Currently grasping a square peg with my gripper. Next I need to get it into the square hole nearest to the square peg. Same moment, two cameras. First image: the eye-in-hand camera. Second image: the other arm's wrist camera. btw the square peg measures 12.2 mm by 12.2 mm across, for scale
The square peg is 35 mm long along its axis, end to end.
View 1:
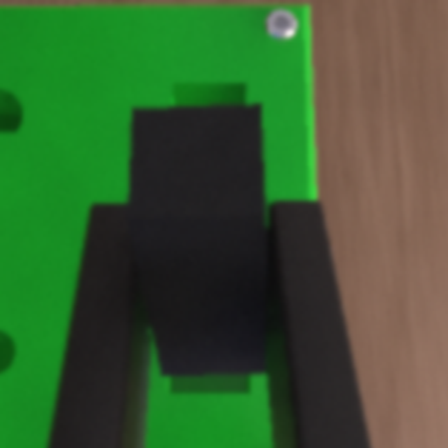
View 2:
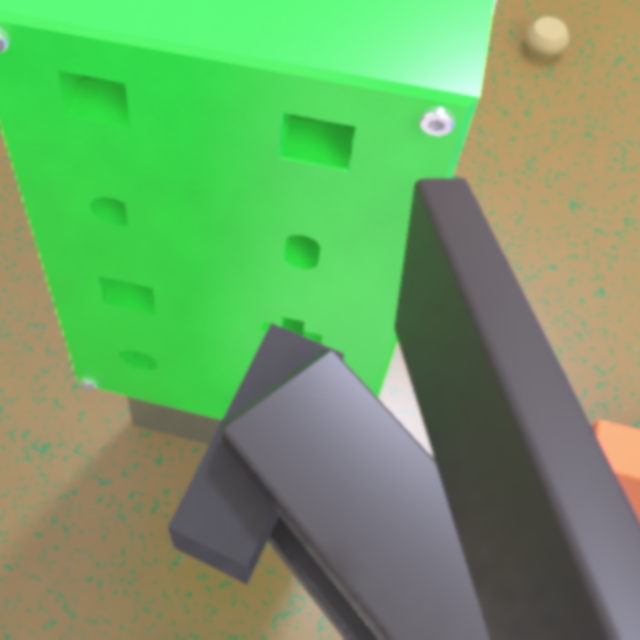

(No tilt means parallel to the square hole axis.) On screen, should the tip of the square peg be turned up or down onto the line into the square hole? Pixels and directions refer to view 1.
up
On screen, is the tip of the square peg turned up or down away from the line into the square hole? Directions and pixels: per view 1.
down
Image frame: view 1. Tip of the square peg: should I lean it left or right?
Left.
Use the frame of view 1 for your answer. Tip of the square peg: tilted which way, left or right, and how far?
2° to the right
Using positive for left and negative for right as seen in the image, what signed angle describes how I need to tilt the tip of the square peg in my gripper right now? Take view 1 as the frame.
2°
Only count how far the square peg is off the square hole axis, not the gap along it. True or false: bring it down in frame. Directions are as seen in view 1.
False
